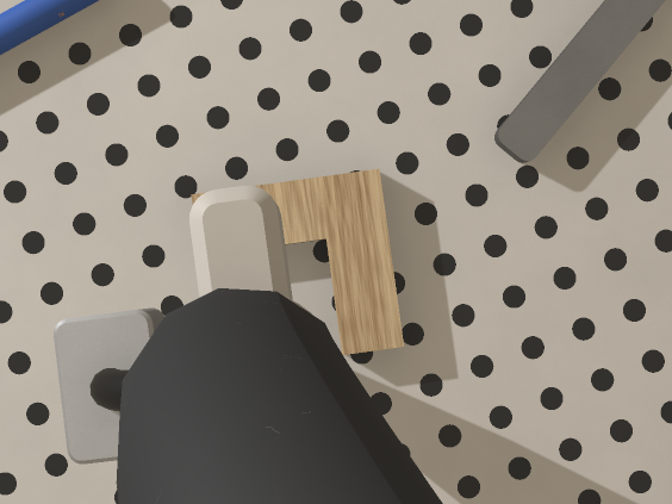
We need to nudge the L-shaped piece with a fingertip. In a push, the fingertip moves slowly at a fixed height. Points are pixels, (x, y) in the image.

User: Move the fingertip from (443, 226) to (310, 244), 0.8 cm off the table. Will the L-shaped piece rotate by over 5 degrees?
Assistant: No
